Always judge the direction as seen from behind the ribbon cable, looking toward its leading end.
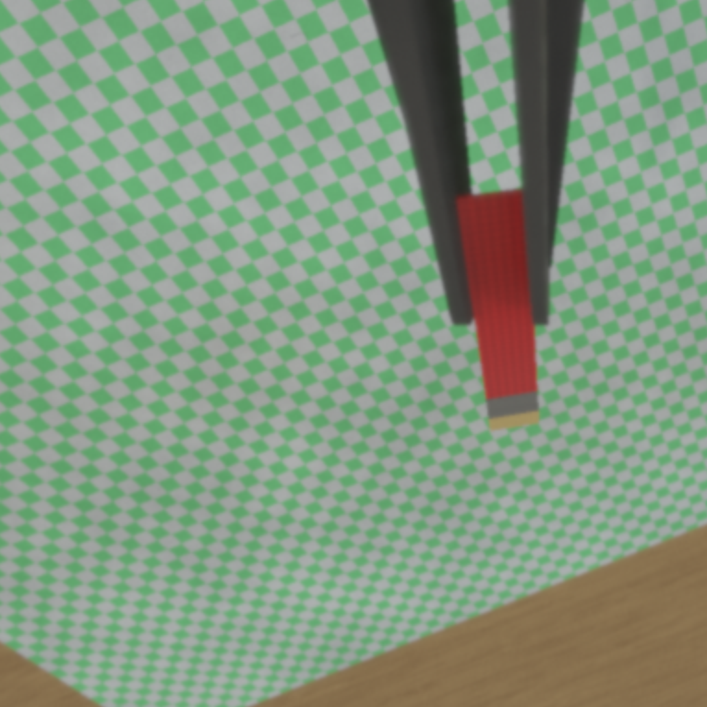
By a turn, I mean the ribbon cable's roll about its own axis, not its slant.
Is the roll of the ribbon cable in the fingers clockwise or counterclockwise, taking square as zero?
counterclockwise
